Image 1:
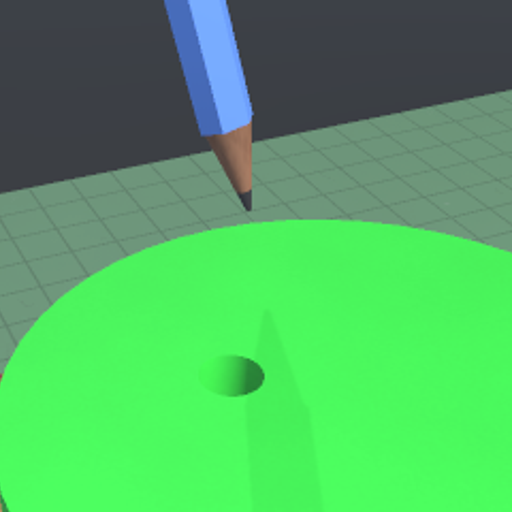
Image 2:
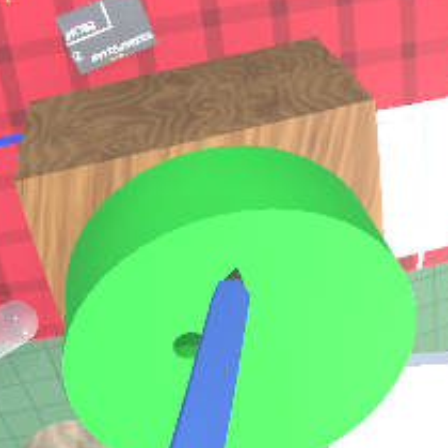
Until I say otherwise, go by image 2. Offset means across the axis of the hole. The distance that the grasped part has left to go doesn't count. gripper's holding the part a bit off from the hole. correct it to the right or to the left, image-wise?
to the left

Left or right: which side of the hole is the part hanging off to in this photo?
right

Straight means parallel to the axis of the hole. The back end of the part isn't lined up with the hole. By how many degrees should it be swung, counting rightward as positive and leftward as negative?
+12°

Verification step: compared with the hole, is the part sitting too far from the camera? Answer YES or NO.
NO

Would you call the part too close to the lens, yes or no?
Yes

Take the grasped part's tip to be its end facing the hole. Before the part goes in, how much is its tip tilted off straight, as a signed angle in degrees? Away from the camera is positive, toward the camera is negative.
+14°

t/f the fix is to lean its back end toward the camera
false

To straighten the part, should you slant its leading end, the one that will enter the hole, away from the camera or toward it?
toward
